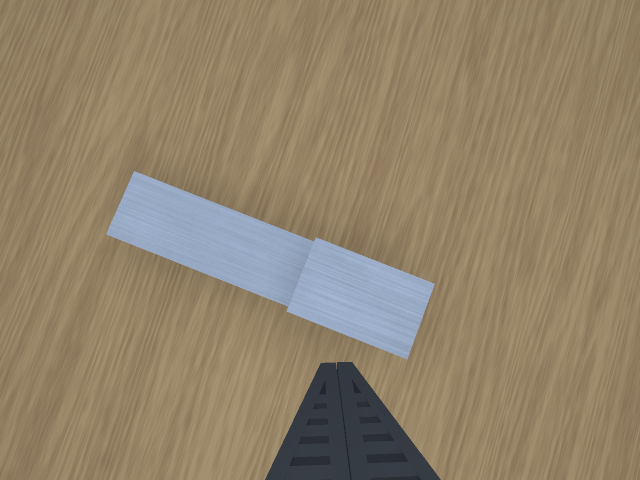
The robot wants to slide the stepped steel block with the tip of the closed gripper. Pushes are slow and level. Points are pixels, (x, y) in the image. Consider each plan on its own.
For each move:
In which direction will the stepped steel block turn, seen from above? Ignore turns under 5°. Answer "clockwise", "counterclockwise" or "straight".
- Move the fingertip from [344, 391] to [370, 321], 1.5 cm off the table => counterclockwise
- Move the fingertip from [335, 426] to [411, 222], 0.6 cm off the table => counterclockwise
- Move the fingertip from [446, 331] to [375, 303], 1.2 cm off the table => straight
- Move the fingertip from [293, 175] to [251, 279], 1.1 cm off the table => counterclockwise
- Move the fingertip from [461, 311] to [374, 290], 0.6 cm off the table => straight
